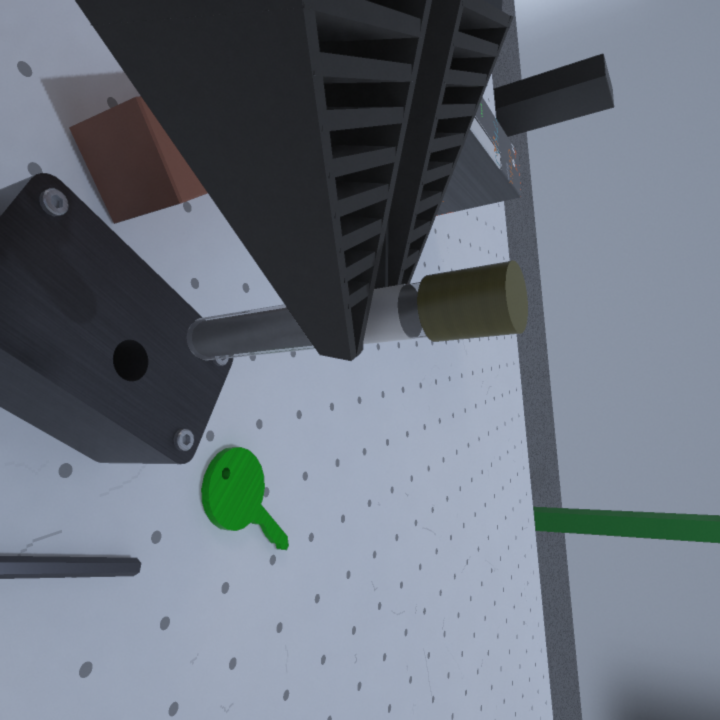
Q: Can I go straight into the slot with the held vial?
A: No. Tilt the held vial's tail end 3° to the far side, pivoting on its leading end. Shift the held vial 2 mm toward the bottom of the picture and 4 mm to the far side. Then guide it straight in.
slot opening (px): (131, 360)
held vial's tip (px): (201, 339)
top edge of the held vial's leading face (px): (199, 320)
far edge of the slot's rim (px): (148, 358)
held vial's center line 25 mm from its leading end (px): (304, 325)
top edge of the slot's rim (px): (128, 339)
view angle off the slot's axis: 39°
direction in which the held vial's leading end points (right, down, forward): [-0.84, 0.07, 0.53]
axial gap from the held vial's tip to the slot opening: 26 mm
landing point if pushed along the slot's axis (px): (113, 351)
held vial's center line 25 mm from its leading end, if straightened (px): (308, 325)
